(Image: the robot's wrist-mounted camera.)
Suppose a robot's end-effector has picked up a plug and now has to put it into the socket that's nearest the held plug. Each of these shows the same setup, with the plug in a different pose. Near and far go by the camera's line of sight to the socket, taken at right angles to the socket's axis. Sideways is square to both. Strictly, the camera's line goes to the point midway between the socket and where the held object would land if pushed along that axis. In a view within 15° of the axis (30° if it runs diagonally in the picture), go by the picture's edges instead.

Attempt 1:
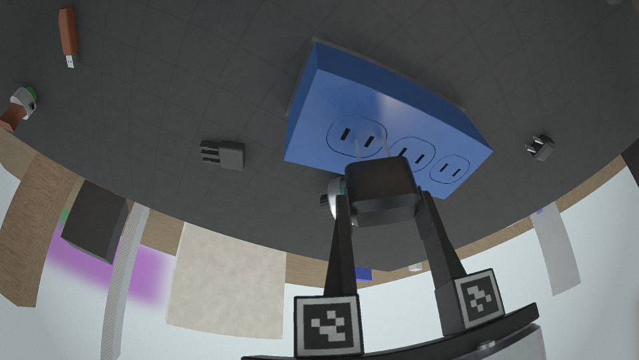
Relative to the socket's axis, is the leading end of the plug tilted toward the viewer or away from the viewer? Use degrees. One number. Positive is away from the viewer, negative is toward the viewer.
1.9
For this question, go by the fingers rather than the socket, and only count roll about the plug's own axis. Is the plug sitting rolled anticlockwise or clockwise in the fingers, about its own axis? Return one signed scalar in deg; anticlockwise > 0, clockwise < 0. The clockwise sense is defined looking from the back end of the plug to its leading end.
12.1
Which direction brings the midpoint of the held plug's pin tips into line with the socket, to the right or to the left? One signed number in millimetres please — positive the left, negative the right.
5.2
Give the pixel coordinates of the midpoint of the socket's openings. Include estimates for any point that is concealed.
(357, 138)
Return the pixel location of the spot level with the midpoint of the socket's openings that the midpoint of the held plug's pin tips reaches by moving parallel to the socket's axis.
(368, 138)

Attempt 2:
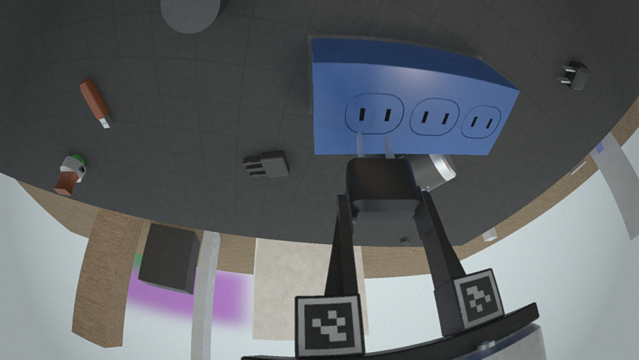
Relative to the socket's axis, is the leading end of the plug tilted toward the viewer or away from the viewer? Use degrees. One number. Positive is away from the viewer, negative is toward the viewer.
-1.8
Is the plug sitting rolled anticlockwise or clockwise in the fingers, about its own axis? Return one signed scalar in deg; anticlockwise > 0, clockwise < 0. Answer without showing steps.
0.1
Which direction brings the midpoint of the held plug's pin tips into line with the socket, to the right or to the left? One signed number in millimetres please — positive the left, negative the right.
-5.0
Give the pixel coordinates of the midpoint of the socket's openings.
(375, 114)
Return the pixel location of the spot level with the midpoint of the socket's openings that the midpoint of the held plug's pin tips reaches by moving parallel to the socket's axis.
(368, 125)
